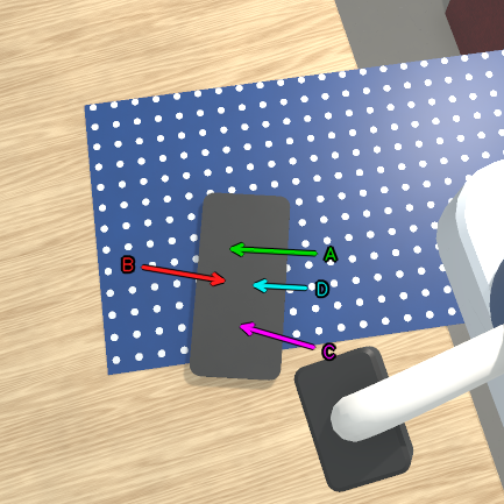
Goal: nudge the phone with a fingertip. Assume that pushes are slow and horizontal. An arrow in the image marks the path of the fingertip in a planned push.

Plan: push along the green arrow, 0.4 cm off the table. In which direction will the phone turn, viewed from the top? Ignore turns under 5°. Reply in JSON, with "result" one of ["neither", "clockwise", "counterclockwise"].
{"result": "counterclockwise"}

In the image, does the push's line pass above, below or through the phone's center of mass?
Above it

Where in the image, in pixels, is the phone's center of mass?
[241, 284]

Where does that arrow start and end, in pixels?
From [315, 253] to [232, 248]
